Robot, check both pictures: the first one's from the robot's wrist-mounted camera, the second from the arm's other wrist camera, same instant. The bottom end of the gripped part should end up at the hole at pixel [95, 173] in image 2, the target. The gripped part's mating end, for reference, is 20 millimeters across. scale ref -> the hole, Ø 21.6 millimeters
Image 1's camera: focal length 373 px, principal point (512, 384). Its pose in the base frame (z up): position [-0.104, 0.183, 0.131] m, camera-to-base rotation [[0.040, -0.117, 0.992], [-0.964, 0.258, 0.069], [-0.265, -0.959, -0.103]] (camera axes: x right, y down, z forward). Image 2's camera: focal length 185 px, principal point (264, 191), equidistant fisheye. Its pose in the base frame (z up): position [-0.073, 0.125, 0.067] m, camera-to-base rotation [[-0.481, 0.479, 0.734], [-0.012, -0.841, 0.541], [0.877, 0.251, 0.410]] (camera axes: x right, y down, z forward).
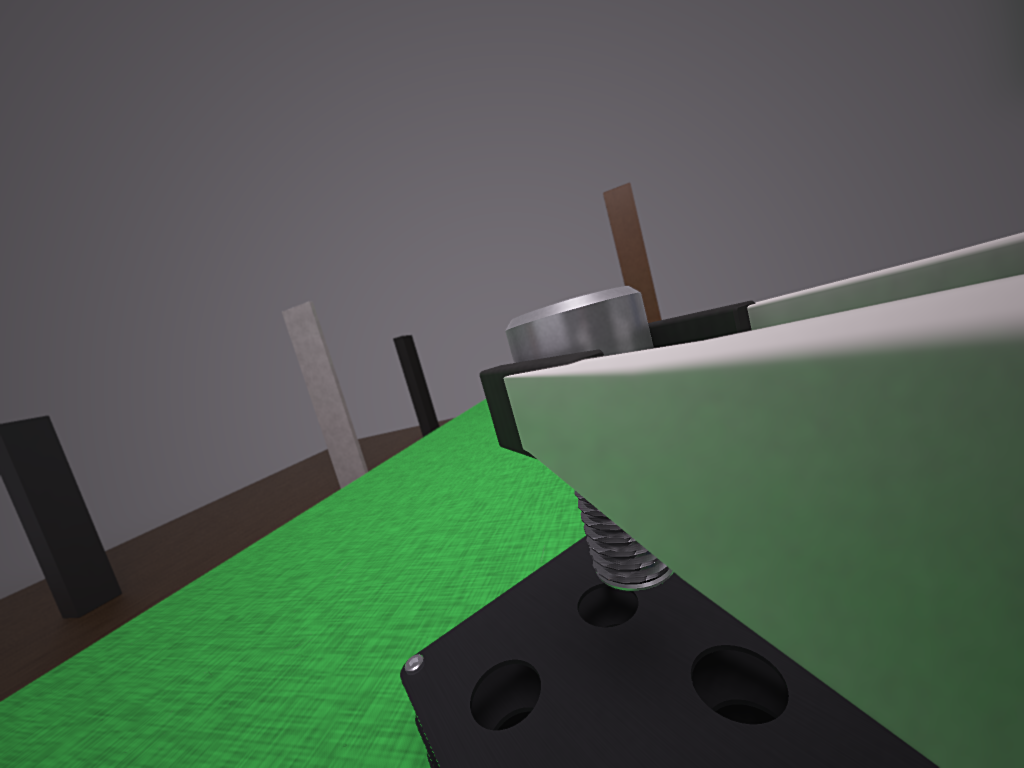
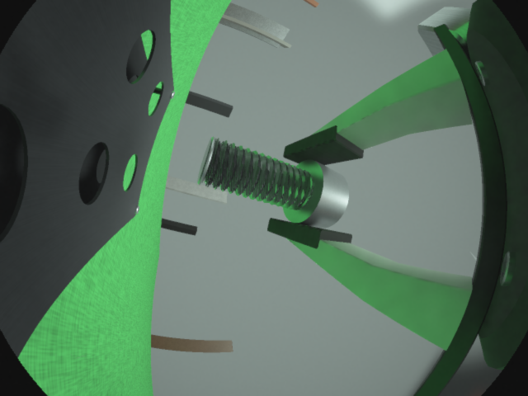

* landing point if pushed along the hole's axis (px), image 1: (668, 698)
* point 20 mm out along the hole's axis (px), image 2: (144, 188)
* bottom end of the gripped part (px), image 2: (203, 159)
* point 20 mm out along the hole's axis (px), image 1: (720, 610)
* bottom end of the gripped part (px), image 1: (634, 565)
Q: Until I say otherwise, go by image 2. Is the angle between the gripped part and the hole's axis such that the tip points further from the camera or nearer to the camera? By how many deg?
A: 0°
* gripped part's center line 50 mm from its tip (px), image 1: (584, 368)
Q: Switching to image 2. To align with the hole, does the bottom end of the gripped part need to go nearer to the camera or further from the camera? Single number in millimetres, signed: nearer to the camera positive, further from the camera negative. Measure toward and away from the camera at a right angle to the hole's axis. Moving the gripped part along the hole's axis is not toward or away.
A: +9.3
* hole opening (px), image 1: (736, 680)
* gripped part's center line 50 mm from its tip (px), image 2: (307, 192)
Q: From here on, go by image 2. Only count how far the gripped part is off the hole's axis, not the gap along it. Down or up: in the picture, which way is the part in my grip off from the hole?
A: up
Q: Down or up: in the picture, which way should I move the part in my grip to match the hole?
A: down
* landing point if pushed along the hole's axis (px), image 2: (116, 134)
